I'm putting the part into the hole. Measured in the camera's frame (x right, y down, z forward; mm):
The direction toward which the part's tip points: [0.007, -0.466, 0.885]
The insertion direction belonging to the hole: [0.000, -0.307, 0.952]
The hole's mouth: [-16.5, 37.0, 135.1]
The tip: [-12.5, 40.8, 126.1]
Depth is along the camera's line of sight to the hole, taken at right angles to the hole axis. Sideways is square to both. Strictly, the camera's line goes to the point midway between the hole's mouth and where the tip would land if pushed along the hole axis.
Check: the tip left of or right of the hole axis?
Right
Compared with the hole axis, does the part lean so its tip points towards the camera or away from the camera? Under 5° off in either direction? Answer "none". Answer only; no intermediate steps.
Towards
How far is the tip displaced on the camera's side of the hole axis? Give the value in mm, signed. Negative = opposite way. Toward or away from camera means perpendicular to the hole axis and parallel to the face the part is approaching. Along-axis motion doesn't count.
0
